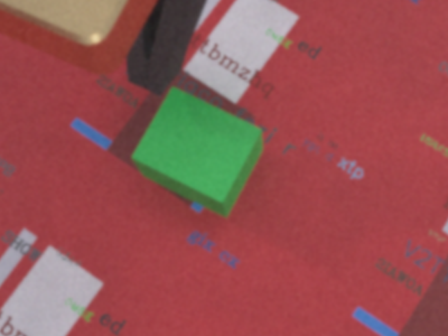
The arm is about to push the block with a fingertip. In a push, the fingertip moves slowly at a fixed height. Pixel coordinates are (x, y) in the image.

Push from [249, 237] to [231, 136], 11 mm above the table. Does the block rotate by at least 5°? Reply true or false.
true
